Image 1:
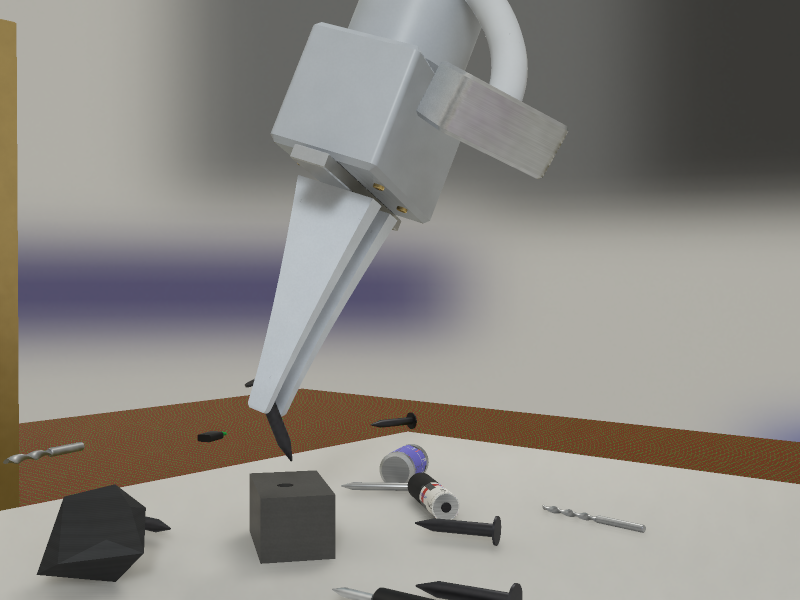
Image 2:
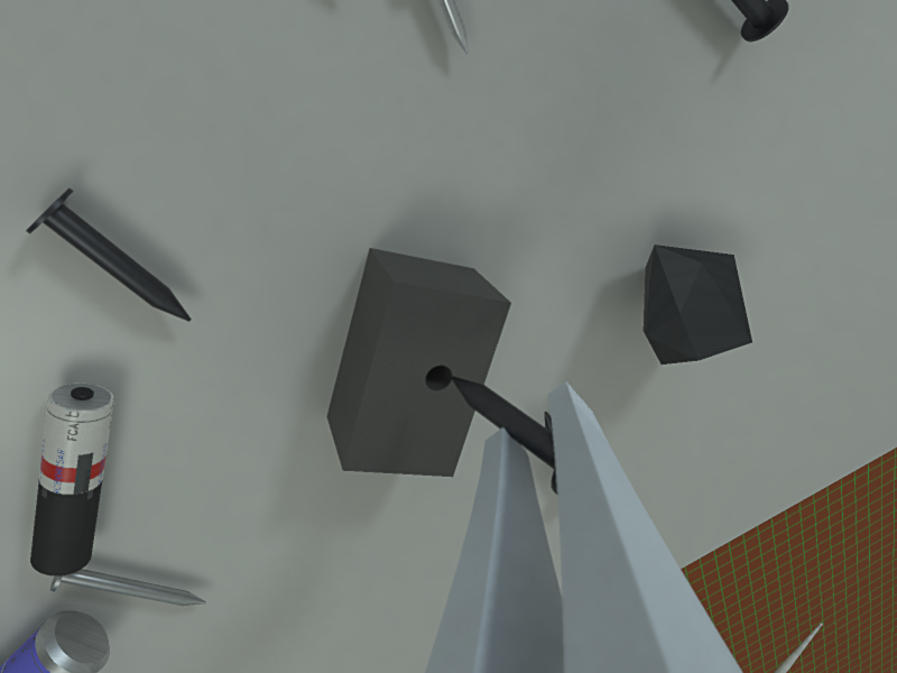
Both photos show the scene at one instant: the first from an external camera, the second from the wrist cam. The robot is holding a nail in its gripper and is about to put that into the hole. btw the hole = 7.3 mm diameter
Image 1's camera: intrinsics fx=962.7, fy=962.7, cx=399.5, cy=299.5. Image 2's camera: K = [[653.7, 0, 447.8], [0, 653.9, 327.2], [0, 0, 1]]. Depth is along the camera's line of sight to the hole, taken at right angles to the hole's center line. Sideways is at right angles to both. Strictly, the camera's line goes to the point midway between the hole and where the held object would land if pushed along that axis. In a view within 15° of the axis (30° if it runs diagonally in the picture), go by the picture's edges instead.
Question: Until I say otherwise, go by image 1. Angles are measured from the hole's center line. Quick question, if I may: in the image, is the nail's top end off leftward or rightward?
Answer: It is off 21° leftward.

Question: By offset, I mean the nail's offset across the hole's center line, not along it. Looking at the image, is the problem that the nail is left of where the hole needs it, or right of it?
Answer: It's right of it.

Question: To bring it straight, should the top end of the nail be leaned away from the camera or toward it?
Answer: Lean it 4 degrees away from the camera.

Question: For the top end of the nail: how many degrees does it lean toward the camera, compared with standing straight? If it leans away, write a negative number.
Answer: +4°

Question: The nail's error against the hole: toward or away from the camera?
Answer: Toward

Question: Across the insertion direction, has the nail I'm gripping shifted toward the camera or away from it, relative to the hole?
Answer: It has shifted toward the camera.

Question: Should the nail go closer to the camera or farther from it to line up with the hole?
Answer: Farther
